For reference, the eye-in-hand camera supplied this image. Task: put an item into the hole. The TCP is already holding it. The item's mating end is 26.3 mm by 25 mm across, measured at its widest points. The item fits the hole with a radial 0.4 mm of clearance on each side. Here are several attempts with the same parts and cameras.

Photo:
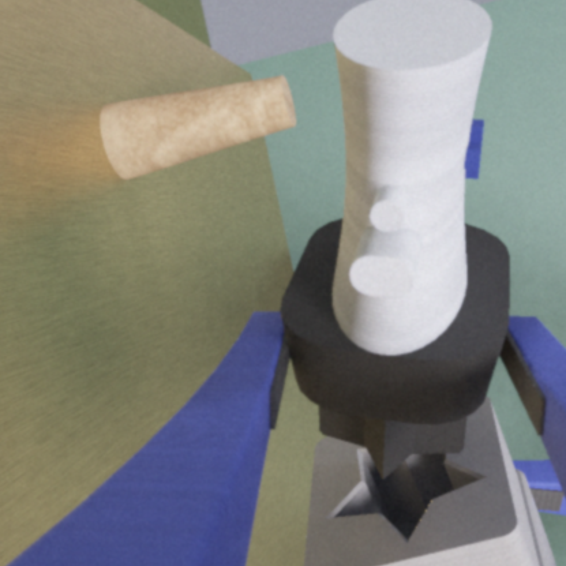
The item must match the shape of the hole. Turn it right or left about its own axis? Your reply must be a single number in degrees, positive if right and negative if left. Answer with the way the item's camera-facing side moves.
9
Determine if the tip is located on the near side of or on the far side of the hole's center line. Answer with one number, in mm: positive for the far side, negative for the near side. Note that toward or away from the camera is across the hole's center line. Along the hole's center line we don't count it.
5.9
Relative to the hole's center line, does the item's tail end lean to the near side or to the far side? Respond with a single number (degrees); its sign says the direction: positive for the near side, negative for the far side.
9
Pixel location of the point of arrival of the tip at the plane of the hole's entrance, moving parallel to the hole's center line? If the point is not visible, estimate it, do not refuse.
x=404, y=457
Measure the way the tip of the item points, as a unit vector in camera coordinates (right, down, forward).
[0.01, 0.86, 0.51]
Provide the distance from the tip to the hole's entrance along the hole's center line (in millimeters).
6.9 mm

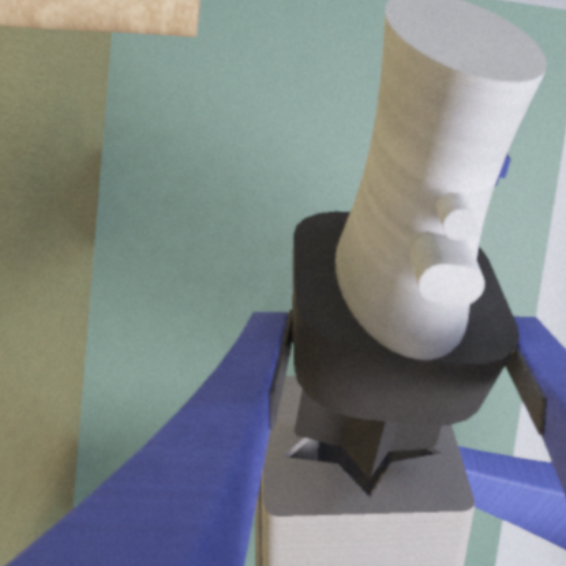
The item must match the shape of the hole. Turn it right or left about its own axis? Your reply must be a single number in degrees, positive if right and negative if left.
2
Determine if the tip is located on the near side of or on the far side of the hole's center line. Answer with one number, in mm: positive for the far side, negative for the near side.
-2.1
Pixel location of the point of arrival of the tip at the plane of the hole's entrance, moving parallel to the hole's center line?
x=360, y=444
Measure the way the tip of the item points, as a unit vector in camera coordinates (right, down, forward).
[-0.16, 0.85, 0.51]
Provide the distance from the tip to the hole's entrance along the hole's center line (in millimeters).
4.4 mm

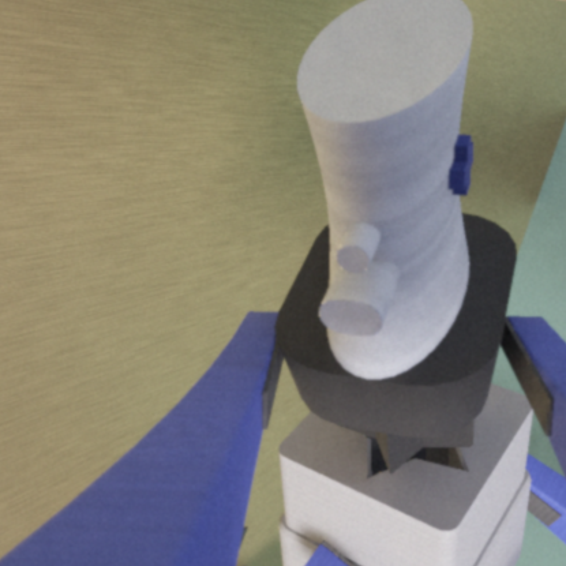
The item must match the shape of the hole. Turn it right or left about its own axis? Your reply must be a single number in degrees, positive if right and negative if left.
-16
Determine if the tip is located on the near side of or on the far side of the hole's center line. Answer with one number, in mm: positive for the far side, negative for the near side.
-2.0
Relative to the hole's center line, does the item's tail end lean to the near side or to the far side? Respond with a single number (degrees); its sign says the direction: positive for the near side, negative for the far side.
5
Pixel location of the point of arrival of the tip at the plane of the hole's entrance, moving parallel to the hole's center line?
x=406, y=432
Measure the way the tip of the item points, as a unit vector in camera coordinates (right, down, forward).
[0.10, 0.79, 0.61]
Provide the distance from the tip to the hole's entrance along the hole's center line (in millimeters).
3.4 mm

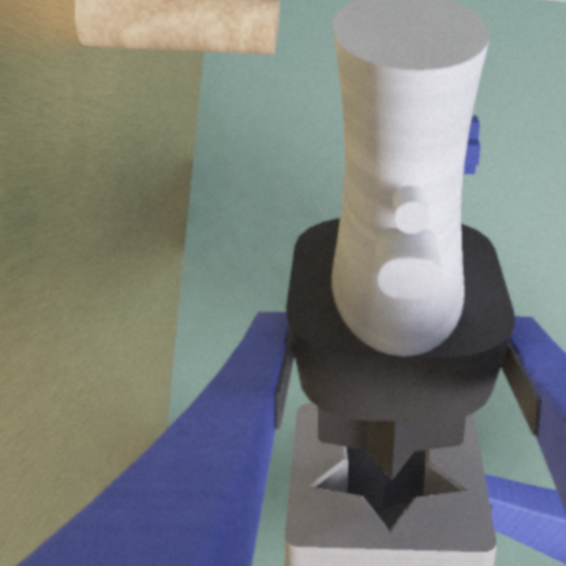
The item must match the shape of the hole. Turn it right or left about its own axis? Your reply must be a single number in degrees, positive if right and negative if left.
0
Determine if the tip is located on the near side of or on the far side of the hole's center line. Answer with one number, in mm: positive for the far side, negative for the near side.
0.0
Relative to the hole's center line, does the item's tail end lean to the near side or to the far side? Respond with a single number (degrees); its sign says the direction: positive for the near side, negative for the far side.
0
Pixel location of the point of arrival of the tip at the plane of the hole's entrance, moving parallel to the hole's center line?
x=387, y=469
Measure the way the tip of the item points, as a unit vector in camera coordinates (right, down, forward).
[0.01, 0.86, 0.51]
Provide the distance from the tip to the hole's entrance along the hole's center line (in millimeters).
10.2 mm

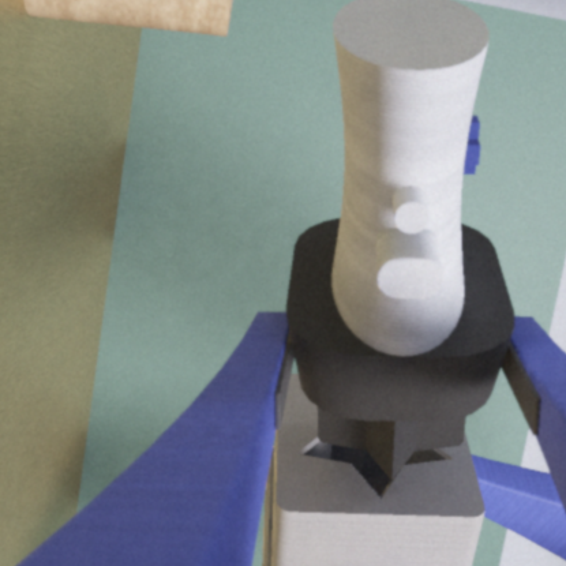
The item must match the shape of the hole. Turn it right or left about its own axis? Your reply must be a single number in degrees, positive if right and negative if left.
4
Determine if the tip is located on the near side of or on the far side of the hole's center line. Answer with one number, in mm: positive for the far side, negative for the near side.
-3.2
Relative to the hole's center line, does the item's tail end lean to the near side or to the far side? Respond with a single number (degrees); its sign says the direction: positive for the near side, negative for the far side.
1
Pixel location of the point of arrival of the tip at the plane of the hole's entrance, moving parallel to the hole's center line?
x=385, y=452
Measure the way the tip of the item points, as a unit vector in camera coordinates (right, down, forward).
[0.01, 0.86, 0.51]
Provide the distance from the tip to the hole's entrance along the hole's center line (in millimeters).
5.7 mm

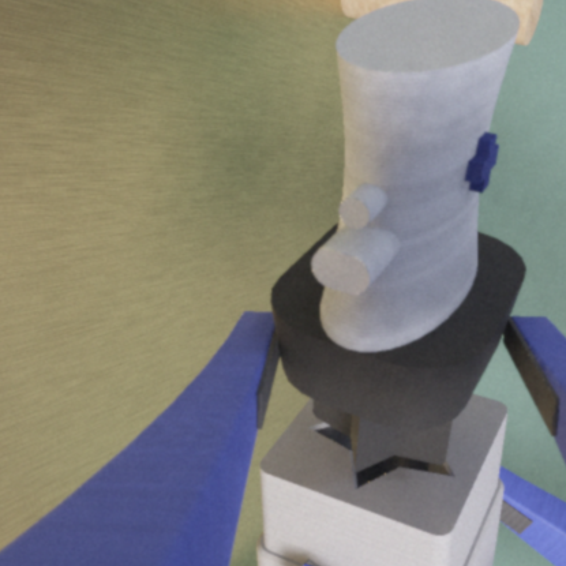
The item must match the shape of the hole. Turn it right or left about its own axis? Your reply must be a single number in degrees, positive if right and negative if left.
0
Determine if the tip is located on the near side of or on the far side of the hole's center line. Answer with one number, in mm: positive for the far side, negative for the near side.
-2.3
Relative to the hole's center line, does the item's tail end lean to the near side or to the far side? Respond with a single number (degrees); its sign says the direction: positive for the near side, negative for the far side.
1
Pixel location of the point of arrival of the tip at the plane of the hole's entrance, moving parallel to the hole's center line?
x=384, y=443
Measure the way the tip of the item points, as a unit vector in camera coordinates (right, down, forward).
[-0.05, 0.85, 0.53]
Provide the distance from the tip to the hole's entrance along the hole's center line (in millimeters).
4.0 mm

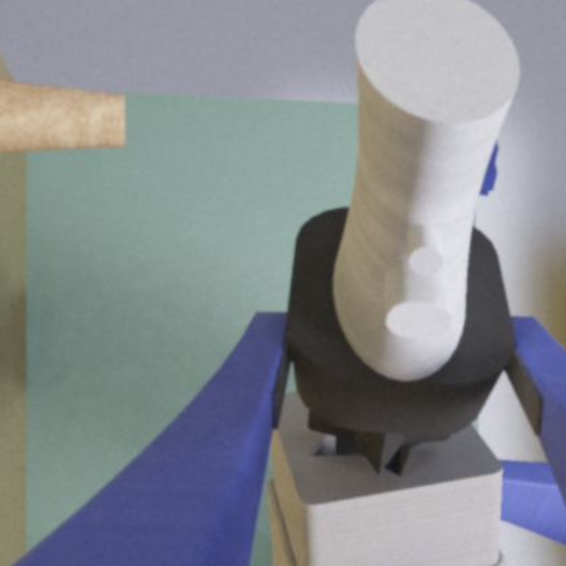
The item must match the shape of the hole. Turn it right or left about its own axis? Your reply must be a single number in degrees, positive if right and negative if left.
15
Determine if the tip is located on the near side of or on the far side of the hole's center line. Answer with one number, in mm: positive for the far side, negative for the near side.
-2.2
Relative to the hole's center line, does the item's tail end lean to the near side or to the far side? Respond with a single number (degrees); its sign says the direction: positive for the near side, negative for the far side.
17
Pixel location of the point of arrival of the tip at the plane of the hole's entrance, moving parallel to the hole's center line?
x=377, y=436
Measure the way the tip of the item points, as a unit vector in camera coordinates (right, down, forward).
[-0.06, 0.78, 0.62]
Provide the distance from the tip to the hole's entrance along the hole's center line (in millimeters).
3.9 mm

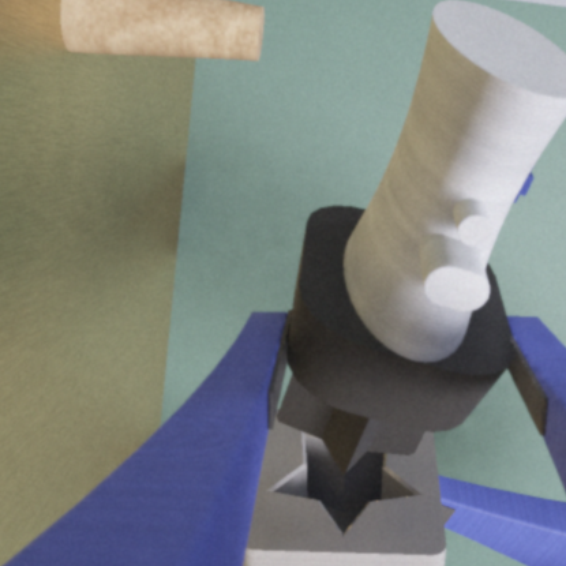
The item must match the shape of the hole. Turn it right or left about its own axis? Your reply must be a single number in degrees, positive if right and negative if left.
0
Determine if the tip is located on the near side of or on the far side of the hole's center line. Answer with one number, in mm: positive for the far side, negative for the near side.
-2.2
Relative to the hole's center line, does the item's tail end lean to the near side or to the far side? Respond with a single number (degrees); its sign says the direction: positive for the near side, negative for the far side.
0
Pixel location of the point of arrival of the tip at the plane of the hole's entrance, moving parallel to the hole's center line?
x=343, y=482
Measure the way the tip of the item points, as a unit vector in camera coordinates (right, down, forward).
[-0.29, 0.82, 0.50]
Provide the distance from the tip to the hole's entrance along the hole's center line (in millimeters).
15.0 mm
